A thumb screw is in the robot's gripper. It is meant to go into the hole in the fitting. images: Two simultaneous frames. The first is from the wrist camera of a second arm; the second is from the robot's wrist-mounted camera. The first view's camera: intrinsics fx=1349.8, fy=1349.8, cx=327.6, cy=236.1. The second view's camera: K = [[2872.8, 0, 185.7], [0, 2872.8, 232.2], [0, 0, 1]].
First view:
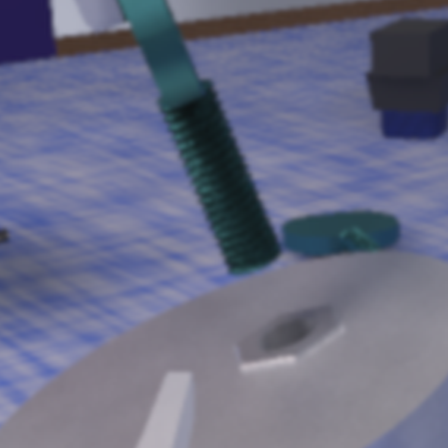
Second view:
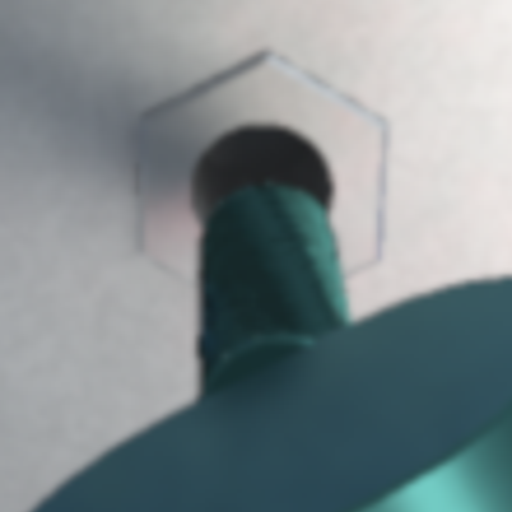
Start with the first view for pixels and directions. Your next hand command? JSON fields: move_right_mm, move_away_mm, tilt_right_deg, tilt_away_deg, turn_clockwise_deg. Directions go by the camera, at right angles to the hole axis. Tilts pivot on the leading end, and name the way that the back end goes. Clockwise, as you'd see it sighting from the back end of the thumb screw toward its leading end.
{"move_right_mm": 0.0, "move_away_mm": 0.0, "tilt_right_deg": 0, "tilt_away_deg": 0, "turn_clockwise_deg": 0}
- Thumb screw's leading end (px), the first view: (256, 262)
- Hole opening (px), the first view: (286, 334)
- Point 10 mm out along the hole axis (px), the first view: (259, 268)
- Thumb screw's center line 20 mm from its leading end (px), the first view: (197, 123)
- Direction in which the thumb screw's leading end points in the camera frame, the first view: [0.35, 0.88, 0.32]
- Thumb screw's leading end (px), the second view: (267, 250)
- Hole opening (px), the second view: (262, 192)
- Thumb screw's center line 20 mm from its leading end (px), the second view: (278, 378)
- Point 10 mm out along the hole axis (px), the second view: (266, 244)
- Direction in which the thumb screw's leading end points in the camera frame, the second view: [0.00, -0.31, 0.95]
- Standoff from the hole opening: 11.0 mm
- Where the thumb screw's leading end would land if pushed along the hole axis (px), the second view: (262, 192)
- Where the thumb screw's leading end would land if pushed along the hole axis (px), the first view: (286, 334)
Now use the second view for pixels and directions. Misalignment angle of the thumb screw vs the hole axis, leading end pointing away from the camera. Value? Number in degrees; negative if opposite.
0
